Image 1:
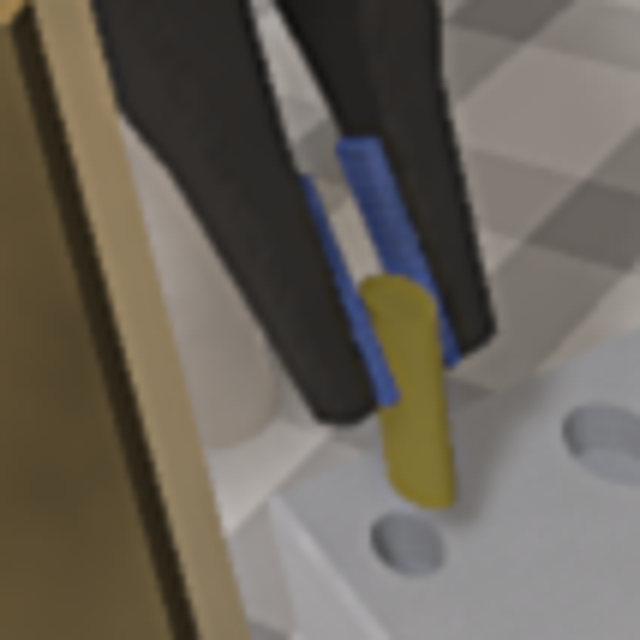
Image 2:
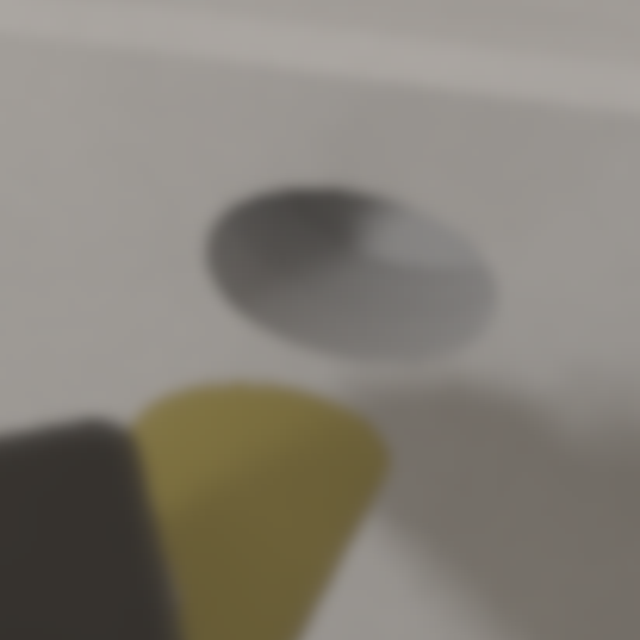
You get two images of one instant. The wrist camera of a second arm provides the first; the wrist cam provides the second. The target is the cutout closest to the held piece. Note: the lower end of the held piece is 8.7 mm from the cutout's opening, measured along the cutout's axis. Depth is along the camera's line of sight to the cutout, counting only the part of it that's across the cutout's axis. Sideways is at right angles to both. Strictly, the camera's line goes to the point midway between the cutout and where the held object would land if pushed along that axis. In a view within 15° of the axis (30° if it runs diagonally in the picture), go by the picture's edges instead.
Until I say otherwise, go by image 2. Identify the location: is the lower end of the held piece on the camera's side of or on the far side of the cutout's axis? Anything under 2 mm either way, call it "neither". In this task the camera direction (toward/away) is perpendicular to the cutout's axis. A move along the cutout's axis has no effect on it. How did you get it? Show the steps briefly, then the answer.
Image 2: leading end at (256, 451), cutout at (349, 275)
Image 1: leading end at (422, 483), cutout at (408, 544)
Let g be the gap along the axis, d the offset away from image 2's camera, and s the offset to the right in image 2
s ≈ 0.7 mm
In image 2 it looks 7.3 mm out along the axis: 0.58 g + 0.82 d = 7.3
In image 1 it looks 6.4 mm out along the axis: 0.72 g - 0.11 d + 0.69 s = 6.4
Solving: g = 8.6 mm, d = 2.8 mm
Final answer: far side

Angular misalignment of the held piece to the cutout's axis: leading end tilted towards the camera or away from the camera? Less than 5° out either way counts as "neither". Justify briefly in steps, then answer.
Leading end at (256, 451)
10 mm back along its center line: (161, 614)
If it were straight, that would be at (159, 604)
The difference has a component of 7.5 px away from the camera
At about 22.29 px/mm, that's 7.5 / 22.29 = 0.3 mm
Its back end leans asin(0.3 / 10) = 2° that way, so its leading end points towards the camera
Final answer: neither

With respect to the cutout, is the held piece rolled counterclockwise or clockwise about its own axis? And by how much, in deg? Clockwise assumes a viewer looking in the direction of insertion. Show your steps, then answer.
Across its leading end, its midline runs from (129, 450) to (388, 453)
Matched to the cutout, that would run from (125, 430) to (391, 473)
So it's rolled about 10° counterclockwise
Final answer: 10° counterclockwise

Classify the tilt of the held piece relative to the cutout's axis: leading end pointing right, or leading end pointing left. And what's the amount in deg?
1° left
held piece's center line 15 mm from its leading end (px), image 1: (408, 381)
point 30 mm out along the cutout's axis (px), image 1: (369, 344)
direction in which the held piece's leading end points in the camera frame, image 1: [0.05, 0.76, 0.64]
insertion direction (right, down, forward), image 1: [0.08, 0.75, 0.66]
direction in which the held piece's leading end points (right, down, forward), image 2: [0.31, -0.36, 0.88]
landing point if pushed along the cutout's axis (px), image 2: (331, 333)
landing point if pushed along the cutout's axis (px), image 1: (432, 538)
